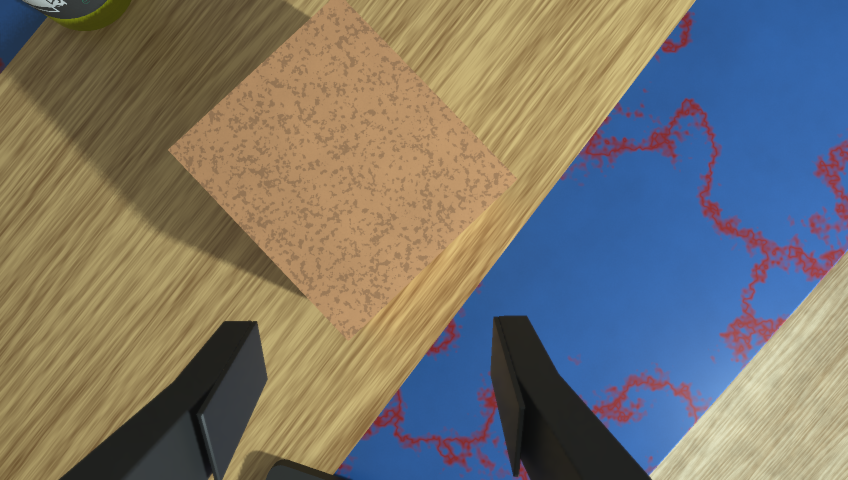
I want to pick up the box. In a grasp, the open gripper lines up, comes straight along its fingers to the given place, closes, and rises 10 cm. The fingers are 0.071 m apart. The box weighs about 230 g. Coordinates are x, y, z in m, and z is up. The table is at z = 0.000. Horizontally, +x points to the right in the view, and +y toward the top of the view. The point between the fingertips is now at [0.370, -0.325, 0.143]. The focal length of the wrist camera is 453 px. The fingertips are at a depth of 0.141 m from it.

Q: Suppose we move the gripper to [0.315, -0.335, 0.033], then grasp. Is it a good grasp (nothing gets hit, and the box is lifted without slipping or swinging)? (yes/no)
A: no

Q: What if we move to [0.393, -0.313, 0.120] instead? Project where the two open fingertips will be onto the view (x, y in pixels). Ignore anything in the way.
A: [350, 304] and [545, 300]

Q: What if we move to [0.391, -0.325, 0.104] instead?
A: [350, 330] and [528, 326]

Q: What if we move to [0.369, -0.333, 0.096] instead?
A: [299, 346] and [471, 342]

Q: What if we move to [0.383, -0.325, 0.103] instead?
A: [332, 329] and [509, 325]

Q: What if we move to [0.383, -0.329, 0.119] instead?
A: [323, 346] and [518, 342]

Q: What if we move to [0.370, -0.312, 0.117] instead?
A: [287, 299] and [480, 296]

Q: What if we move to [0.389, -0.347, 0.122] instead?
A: [337, 399] and [536, 395]
